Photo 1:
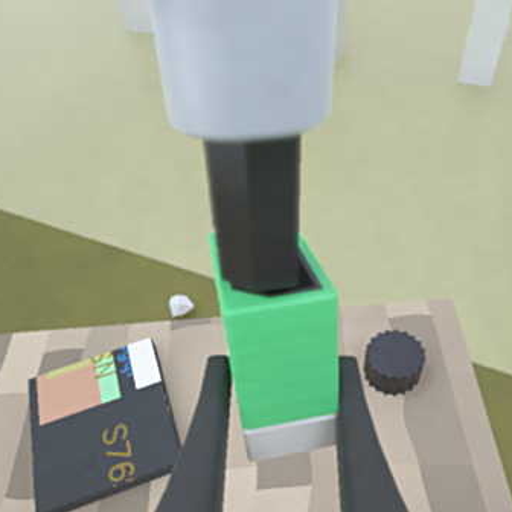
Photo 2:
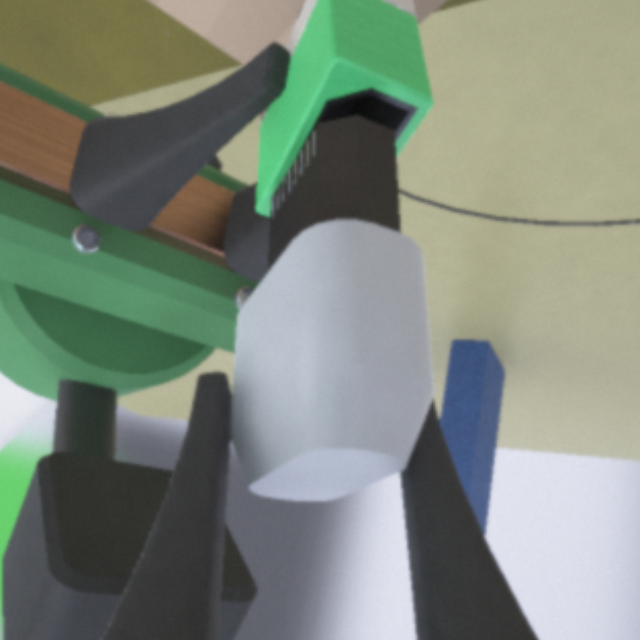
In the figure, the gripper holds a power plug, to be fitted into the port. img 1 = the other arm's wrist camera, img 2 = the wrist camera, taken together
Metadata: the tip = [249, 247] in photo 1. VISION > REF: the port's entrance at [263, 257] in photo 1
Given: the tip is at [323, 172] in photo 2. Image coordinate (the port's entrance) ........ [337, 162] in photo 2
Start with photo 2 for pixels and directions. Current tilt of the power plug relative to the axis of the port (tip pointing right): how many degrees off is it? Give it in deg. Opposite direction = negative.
+2
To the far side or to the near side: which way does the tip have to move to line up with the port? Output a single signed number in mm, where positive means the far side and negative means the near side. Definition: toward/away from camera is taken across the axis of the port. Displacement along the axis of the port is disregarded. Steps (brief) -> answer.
Photo 2: tip at [323, 172], port at [337, 162]
Photo 1: tip at [249, 247], port at [263, 257]
Let g be the gap along the axis, d the offset away from photo 2's camera, and s the offset to the right in photo 2
s ≈ -1.7 mm
In photo 2 it looks 0.9 mm out along the axis: 0.62 g + 0.79 d + 0.01 s = 0.9
In photo 1 it looks 1.4 mm out along the axis: 0.91 g - 0.34 d + 0.25 s = 1.4
Solving: g = 1.9 mm, d = -0.3 mm
So: +0.3
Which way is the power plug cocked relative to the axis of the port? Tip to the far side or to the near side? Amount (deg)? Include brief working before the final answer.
Tip at [323, 172]
30 mm back along its center line: [322, 407]
If it were straight, that would be at [331, 386]
The difference has a component of 22.8 px to the far side
At about 5.42 px/mm, that's 22.8 / 5.42 = 4.2 mm
Its rear end leans asin(4.2 / 30) = 8° that way, so its tip points to the near side
So: near side, 8°
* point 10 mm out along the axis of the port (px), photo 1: [255, 174]
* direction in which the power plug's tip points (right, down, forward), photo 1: [0.02, 0.71, 0.70]
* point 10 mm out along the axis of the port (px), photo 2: [340, 221]
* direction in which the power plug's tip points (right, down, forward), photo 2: [0.03, -0.91, 0.42]
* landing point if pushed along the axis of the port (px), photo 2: [322, 161]
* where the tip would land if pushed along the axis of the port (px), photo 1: [251, 261]
